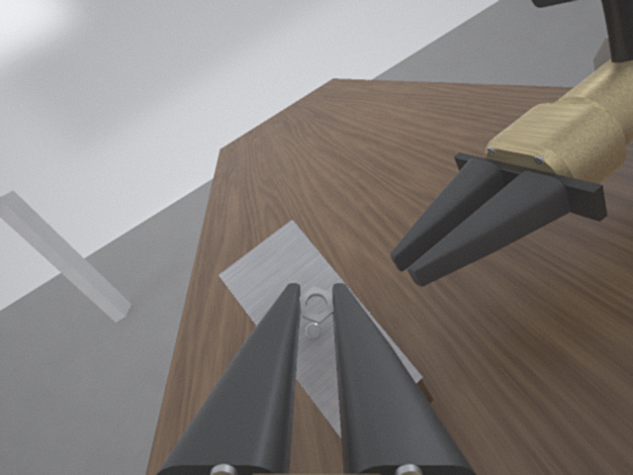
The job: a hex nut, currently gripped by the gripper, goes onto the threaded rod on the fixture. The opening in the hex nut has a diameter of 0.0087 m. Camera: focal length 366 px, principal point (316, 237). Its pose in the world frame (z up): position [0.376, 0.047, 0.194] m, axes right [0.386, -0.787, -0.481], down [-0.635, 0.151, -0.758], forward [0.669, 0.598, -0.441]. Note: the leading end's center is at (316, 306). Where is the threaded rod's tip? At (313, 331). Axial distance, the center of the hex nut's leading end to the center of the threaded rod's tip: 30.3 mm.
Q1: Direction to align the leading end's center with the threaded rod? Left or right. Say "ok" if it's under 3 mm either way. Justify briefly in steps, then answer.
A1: Leading end at (316, 306), threaded rod at (313, 331)
Gap along the axis ≈ 30.3 mm
Pushed straight on, it lands at (314, 311)
Its miss has a component of 1.3 px right
Scale that way ≈ 2.01 px/mm
Offset = 1.3 / 2.01 = 0.6 mm
Answer: ok

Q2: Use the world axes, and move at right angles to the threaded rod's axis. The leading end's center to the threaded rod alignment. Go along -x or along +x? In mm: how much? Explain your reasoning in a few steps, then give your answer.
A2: Move right ≈ -0.7 mm, along [0.40, -0.77, -0.50]
Move toward the bottom of the picture ≈ 9.4 mm, along [-0.79, -0.01, -0.61]
x: -0.7 × 0.4 + 9.4 × -0.79 = -7.7 mm
Answer: -x, 7.7 mm

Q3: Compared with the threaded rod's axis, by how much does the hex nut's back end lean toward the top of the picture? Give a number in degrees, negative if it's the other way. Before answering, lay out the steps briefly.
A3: Leading end at (316, 306)
10 mm back along its center line: (316, 302)
If it were straight, that would be at (317, 304)
The difference has a component of 2.1 px toward the top of the picture
At about 2.57 px/mm, that's 2.1 / 2.57 = 0.8 mm
Its back end leans asin(0.8 / 10) = 5° that way, so its leading end points toward the bottom of the picture
Answer: 5

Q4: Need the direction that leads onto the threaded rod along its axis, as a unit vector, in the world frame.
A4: [0.47, 0.64, -0.61]

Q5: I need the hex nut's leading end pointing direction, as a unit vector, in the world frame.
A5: [0.41, 0.61, -0.68]

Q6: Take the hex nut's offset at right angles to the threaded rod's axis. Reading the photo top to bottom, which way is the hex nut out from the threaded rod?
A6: Toward the top

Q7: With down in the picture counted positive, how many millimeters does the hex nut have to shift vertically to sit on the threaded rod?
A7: 9.4 mm

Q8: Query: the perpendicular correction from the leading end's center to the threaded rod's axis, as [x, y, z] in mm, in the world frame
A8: [-7.7, 0.4, -5.5]

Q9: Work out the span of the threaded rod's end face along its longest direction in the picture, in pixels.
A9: 16 px

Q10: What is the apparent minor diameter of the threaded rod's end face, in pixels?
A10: 15 px

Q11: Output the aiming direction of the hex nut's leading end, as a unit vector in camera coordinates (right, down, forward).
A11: [0.00, 0.34, 0.94]

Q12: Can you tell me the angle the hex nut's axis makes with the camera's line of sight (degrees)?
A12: 9°

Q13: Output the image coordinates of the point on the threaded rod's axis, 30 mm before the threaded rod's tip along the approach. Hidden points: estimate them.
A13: (314, 329)
